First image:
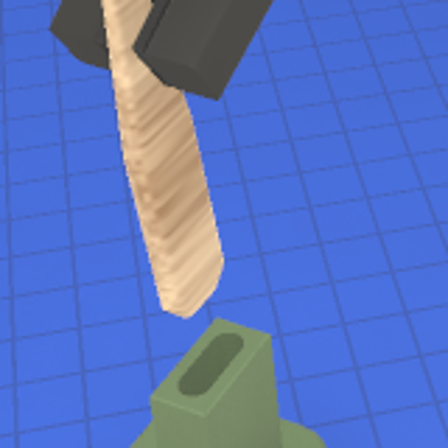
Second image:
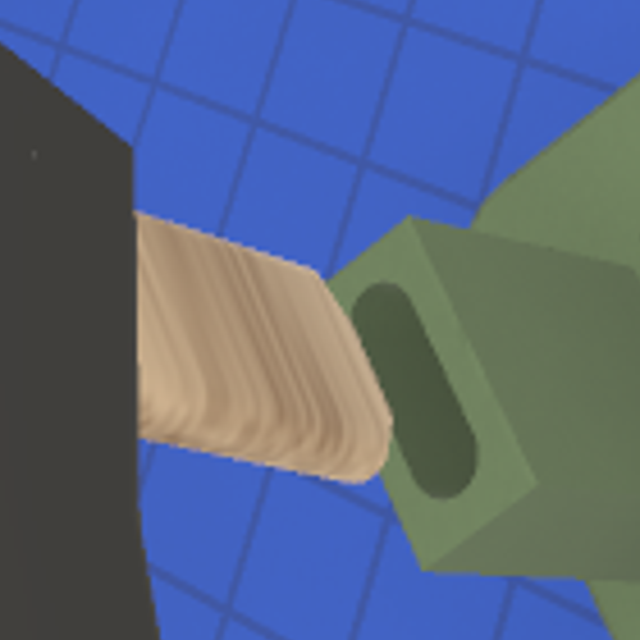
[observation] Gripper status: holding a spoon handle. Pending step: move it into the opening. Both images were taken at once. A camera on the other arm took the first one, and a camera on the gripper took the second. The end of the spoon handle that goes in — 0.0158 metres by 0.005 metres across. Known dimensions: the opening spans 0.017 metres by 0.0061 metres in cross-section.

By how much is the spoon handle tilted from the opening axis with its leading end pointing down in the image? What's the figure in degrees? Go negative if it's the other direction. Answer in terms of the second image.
3
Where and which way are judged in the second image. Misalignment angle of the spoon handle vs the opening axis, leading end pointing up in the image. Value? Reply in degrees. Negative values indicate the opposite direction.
-3
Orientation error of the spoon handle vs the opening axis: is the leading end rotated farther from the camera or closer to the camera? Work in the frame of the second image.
farther
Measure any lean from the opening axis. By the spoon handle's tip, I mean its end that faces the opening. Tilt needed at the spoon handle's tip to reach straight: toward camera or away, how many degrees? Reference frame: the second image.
Toward, 4°
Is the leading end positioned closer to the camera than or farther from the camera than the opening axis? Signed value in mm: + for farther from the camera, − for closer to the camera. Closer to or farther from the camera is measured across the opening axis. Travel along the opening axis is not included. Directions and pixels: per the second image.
-3.5
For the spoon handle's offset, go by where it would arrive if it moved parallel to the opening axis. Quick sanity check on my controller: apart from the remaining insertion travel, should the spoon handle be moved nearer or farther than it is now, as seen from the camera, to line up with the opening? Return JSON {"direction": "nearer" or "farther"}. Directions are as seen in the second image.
{"direction": "farther"}
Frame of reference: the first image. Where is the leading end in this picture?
(197, 300)
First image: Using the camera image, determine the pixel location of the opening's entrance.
(211, 363)
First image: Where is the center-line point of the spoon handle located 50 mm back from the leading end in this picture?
(140, 61)
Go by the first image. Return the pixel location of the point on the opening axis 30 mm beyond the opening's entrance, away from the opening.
(193, 235)
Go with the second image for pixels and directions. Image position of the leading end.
(355, 379)
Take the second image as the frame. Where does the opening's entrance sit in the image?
(412, 388)
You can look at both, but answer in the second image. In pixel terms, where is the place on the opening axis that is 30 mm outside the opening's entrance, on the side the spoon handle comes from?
(163, 352)
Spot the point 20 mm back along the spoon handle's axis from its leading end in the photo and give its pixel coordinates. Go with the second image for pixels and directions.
(200, 337)
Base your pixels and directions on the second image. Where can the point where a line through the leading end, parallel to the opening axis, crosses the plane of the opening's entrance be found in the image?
(450, 393)
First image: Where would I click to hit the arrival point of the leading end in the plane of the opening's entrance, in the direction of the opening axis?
(204, 351)
